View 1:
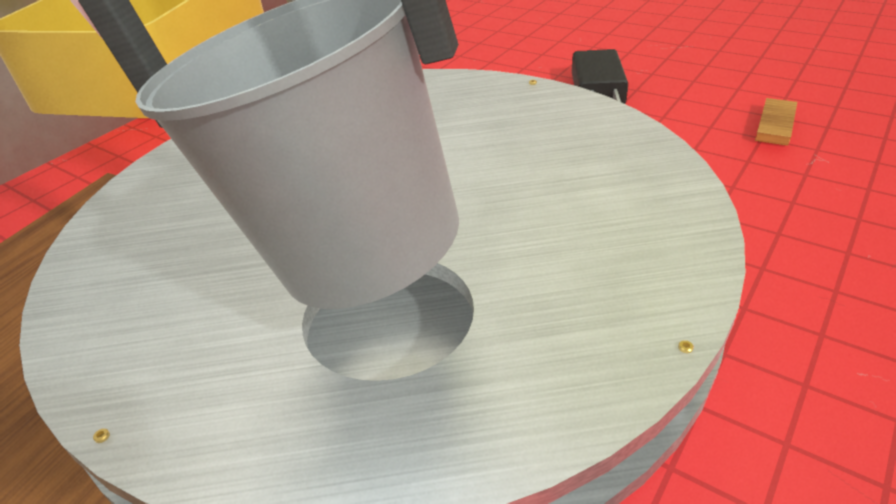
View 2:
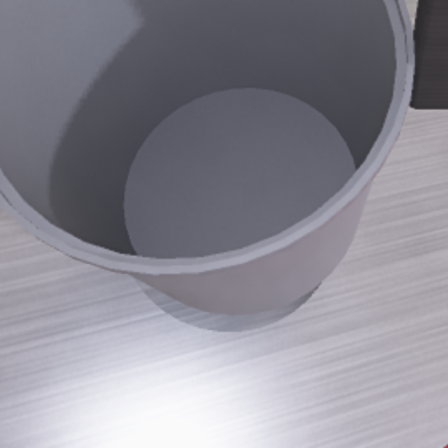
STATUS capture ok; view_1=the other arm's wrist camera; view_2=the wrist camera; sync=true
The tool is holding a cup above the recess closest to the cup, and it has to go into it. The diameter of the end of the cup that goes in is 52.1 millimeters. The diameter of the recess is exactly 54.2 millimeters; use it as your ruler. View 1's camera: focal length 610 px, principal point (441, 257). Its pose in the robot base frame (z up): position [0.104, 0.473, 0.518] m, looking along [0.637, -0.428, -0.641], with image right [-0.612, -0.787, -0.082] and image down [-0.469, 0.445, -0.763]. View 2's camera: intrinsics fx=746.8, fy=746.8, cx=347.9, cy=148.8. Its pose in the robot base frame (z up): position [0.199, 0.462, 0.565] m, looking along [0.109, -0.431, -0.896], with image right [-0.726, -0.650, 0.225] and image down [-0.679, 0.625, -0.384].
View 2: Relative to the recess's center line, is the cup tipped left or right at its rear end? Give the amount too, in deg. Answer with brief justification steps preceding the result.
Leading end at (242, 193)
50 mm back along its center line: (199, 82)
If it were straight, that would be at (273, 86)
The difference has a component of 72.3 px left
At about 6.57 px/mm, that's 72.3 / 6.57 = 11.0 mm
Its rear end leans asin(11.0 / 50) = 13° that way, so its leading end points right
Final answer: left, 13 deg
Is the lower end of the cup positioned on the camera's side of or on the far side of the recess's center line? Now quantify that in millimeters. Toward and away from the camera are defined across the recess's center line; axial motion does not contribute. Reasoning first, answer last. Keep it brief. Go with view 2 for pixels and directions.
View 2: leading end at (242, 193), recess at (232, 223)
View 1: leading end at (370, 243), recess at (387, 311)
Let g be the gap along the axis, d the offset away from view 2's camera, and s the offset to the right in view 2
s ≈ 0.3 mm
In view 2 it looks 6.7 mm out along the axis: 0.3 g + 0.95 d = 6.7
In view 1 it looks 19.8 mm out along the axis: 0.72 g + 0.58 d - 0.39 s = 19.8
Solving: g = 29.5 mm, d = -2.3 mm
Final answer: camera's side, 2.3 mm
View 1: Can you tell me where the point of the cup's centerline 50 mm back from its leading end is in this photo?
(291, 77)
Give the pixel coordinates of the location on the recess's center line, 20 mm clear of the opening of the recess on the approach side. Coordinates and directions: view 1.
(378, 263)
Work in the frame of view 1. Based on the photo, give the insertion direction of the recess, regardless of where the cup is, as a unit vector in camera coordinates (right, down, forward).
[0.08, 0.76, 0.64]
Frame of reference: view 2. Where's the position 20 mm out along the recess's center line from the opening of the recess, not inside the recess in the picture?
(239, 197)
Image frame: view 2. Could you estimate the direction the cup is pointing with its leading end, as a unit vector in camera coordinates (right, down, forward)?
[0.00, 0.40, 0.92]
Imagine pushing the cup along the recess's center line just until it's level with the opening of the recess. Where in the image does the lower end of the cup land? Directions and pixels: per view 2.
(230, 232)
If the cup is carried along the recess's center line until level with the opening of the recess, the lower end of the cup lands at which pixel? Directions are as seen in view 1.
(385, 317)
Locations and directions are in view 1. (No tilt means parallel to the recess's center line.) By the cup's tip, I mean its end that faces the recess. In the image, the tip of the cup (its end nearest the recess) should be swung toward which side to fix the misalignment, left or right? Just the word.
left
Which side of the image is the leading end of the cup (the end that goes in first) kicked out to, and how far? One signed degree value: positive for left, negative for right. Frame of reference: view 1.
-12°
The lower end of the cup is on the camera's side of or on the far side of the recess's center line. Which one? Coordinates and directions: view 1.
camera's side
